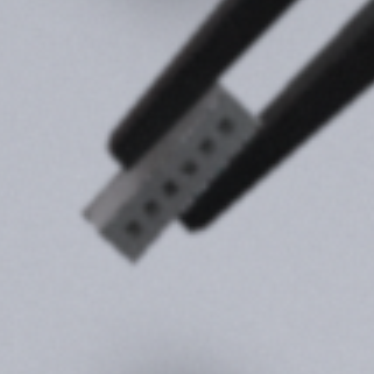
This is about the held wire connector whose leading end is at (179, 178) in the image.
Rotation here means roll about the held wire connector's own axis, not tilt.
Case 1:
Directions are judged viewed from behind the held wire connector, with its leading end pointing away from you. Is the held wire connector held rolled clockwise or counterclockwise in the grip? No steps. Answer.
clockwise
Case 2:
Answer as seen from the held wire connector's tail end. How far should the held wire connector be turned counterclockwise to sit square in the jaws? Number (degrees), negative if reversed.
+3
